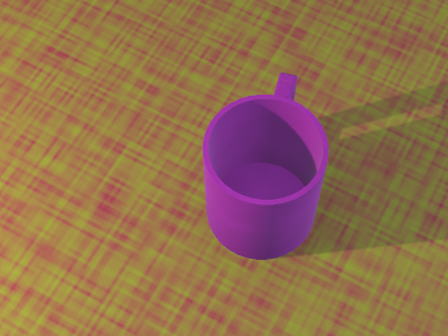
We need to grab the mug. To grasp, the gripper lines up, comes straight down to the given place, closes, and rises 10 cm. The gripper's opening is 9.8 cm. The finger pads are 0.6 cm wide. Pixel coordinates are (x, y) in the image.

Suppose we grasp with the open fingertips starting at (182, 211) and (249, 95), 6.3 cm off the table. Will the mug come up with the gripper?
No.
